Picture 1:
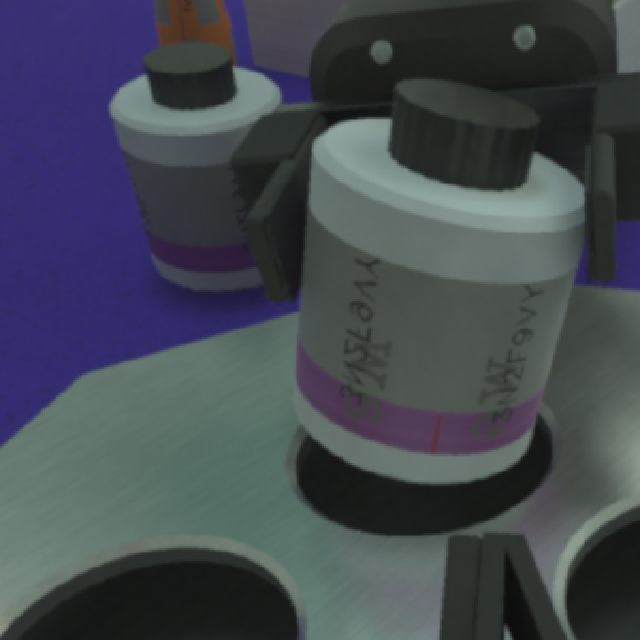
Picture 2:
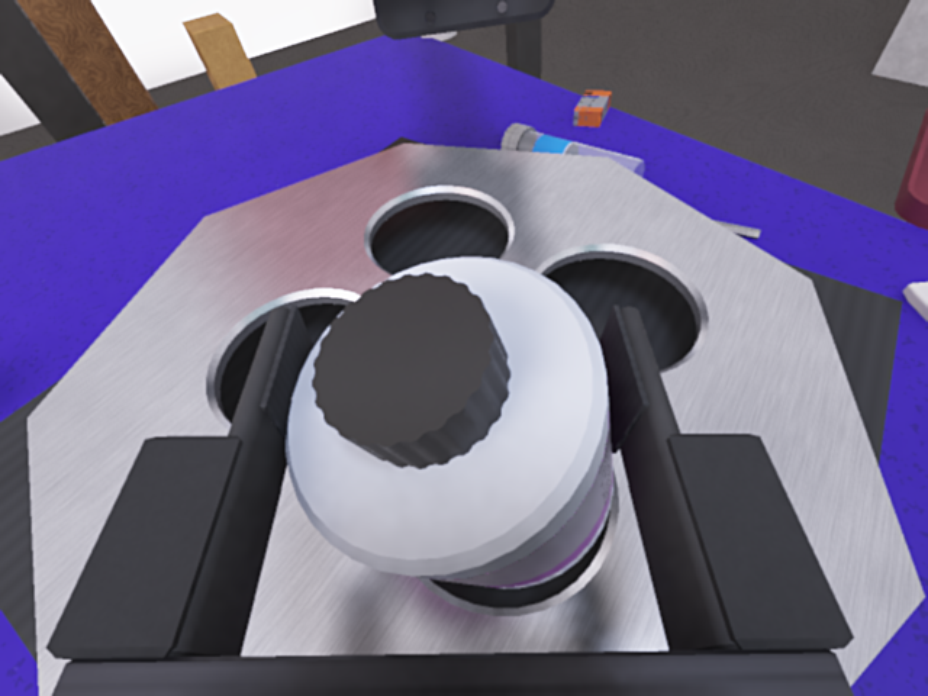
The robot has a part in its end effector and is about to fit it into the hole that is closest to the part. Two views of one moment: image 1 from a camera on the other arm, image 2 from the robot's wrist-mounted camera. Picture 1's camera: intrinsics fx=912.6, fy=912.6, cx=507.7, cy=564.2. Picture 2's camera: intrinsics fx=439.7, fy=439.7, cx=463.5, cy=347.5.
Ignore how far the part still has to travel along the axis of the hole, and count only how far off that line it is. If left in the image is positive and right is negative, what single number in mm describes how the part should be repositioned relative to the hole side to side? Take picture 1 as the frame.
-1.6 mm

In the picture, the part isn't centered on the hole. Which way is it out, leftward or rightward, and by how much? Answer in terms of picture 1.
Leftward, 1.6 mm

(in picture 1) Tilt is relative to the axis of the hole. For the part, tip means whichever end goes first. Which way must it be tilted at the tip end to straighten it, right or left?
right

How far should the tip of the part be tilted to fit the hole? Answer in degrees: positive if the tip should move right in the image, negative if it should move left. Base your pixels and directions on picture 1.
+16°

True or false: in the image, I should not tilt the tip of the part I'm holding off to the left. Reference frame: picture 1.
True

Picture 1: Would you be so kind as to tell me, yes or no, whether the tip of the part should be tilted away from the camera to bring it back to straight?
Yes

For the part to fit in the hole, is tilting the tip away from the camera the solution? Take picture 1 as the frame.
Yes

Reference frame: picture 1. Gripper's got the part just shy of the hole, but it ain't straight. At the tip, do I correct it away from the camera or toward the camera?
Away
